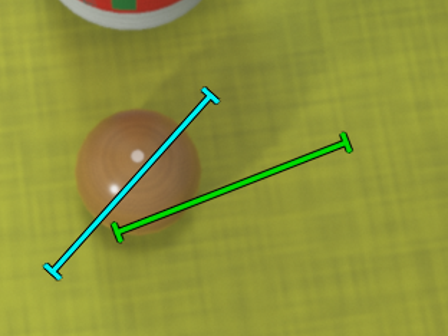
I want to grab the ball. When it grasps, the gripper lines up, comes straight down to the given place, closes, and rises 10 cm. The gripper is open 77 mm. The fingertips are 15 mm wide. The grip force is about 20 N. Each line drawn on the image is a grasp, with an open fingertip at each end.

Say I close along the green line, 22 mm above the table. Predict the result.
A finger hits the ball on the way in.
